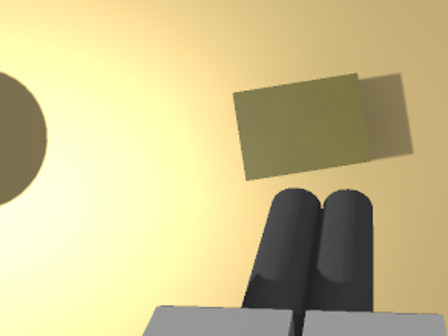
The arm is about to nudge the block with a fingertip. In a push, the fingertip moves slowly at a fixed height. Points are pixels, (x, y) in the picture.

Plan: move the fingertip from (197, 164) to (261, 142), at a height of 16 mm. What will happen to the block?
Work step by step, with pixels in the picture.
In the picture, it goes mostly right.
The center of mass is at (305, 128).
The push's line passes through the center of mass.
Pushing right, through the center of mass, slides it with almost no turn.
Answer: It slides along with almost no turn.
